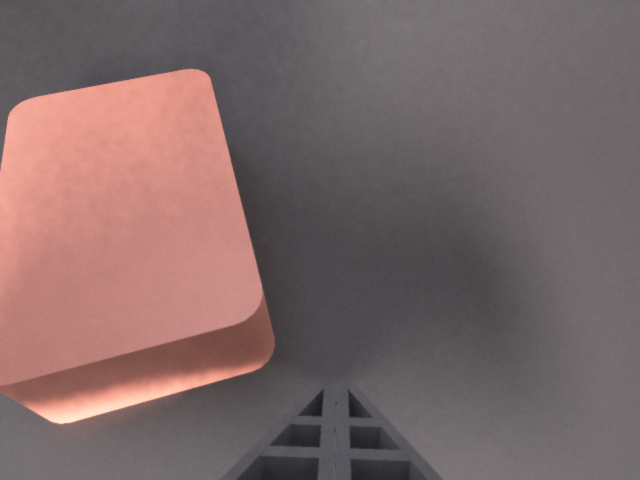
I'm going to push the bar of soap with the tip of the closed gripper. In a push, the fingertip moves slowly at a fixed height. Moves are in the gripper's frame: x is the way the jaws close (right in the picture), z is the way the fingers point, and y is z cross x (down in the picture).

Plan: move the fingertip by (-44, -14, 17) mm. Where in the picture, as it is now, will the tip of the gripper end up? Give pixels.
(152, 306)

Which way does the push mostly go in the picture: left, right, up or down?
left

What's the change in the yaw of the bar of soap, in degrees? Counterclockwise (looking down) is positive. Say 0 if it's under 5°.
-12

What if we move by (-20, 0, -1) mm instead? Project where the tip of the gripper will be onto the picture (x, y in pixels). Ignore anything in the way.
(237, 404)
